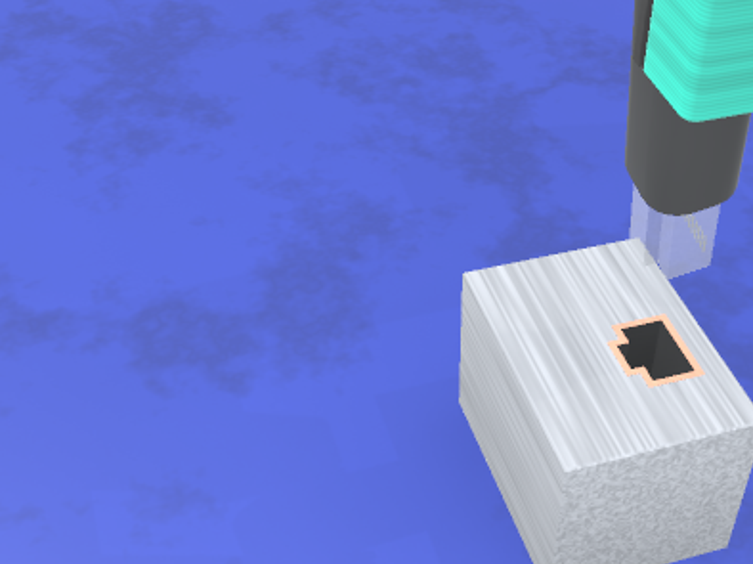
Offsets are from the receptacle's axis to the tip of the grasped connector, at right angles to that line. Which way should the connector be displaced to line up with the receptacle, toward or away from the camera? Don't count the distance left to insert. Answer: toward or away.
away
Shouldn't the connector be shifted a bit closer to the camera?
No
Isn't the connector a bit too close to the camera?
Yes
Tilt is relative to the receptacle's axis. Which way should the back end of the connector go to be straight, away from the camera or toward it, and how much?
Away from the camera, 14.2 degrees.
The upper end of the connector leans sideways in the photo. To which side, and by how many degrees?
Left, 2.3°
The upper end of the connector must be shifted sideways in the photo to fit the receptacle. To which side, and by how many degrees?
Right, 2.3°
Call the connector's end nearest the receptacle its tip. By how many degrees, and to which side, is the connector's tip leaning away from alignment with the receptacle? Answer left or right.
2.3 degrees, right
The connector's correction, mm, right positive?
1.0 mm
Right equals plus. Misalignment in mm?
-1.0 mm
